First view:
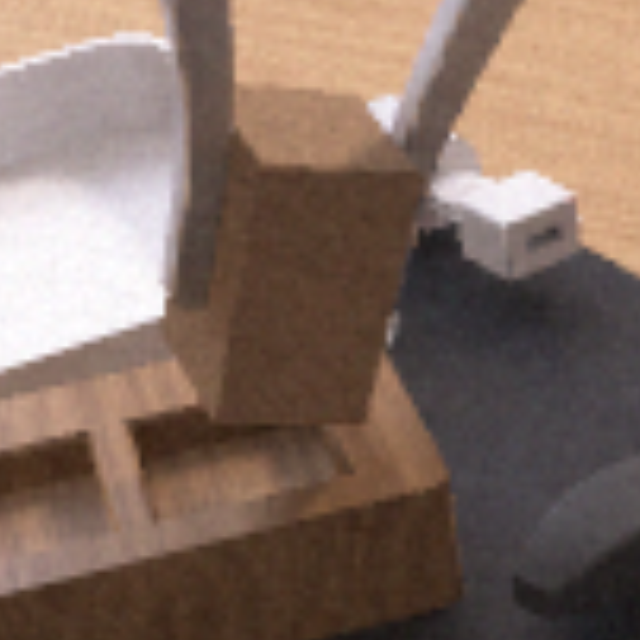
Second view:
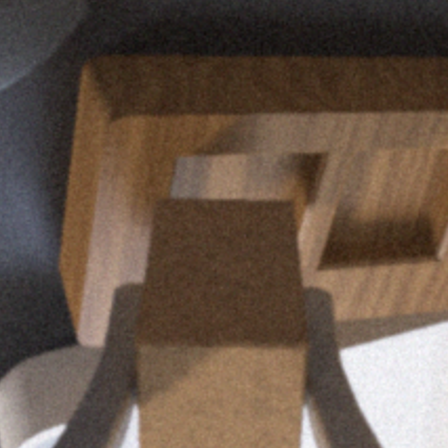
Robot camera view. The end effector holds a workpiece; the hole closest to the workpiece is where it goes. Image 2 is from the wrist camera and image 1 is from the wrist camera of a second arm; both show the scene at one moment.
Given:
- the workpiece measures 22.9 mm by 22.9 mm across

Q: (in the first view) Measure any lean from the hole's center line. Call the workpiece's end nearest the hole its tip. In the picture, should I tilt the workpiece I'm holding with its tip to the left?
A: No

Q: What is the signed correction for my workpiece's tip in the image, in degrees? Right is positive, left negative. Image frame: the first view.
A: 20°

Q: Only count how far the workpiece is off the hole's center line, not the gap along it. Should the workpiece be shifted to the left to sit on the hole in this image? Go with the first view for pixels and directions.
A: Yes

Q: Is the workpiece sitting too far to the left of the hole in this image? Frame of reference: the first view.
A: No

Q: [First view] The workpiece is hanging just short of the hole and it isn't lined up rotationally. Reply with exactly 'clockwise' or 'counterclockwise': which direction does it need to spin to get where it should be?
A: clockwise

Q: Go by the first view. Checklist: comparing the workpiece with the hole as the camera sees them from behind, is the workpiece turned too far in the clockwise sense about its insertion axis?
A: No

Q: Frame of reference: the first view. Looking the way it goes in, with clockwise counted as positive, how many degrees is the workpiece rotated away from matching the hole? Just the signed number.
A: -9
